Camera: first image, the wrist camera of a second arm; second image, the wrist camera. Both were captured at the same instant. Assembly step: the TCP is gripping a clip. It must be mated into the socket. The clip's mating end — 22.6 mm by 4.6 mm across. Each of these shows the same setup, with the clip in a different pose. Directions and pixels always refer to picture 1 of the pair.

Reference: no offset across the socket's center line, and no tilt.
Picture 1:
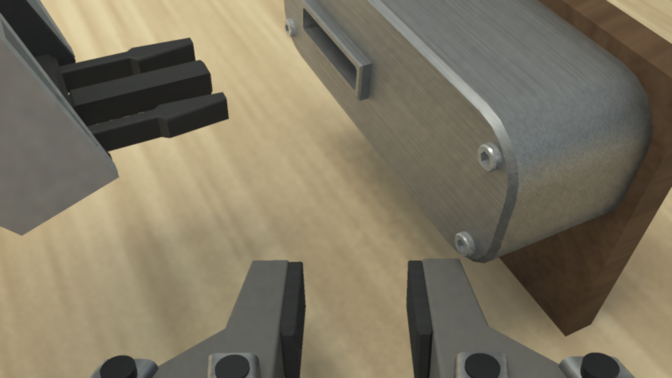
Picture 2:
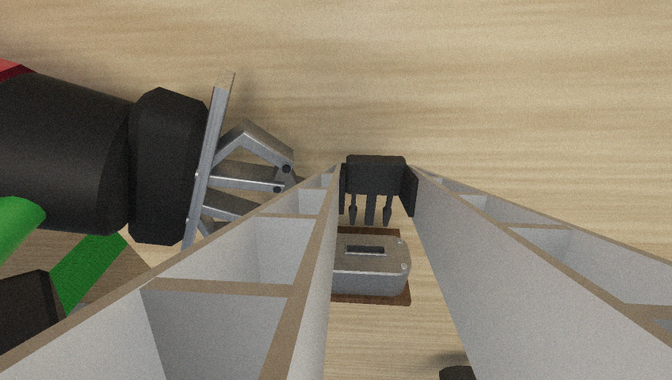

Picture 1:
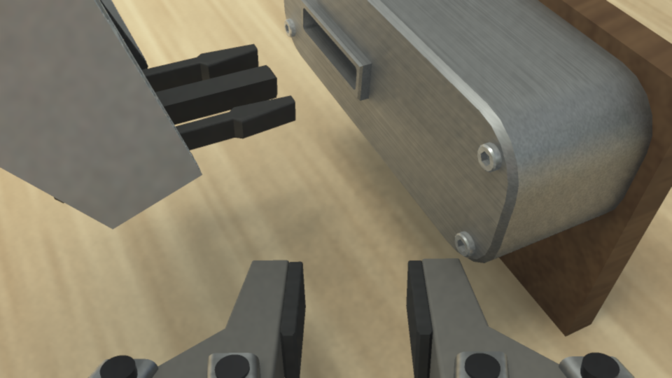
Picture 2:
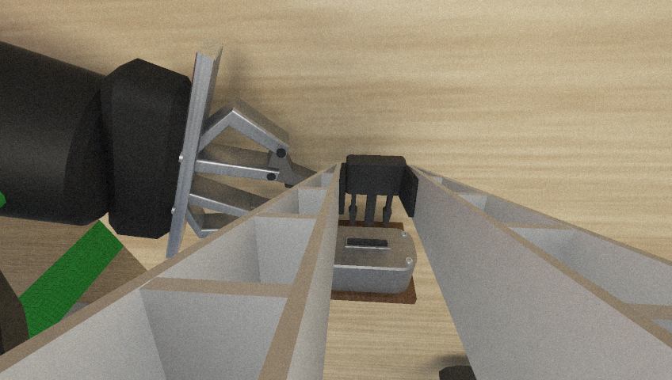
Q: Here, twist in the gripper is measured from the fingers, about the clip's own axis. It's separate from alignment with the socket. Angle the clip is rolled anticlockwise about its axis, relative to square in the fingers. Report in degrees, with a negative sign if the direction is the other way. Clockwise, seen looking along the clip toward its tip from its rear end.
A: 0.0

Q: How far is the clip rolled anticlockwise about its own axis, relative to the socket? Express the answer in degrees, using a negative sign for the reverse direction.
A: 0.0

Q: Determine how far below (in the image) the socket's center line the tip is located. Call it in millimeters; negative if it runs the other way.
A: +3.6

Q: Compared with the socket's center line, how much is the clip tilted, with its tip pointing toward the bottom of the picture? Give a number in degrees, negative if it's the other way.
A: 0.0
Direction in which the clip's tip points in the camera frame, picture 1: [0.89, -0.30, 0.34]

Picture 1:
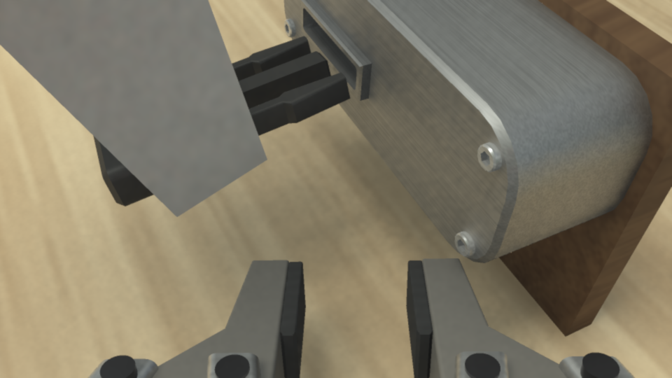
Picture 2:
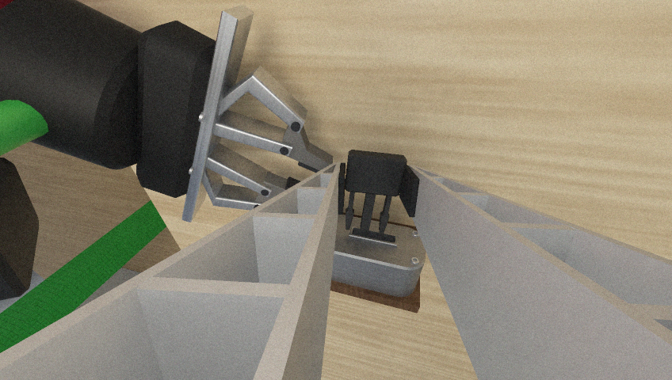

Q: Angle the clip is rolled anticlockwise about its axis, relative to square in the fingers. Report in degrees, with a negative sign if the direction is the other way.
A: -0.2

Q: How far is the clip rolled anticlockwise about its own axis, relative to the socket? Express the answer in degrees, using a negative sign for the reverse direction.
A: +10.9

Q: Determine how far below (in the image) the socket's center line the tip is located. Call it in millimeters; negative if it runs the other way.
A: +3.2

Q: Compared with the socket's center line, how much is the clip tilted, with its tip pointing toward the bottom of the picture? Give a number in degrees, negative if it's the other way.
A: -6.9
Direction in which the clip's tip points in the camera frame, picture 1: [0.90, -0.39, 0.19]
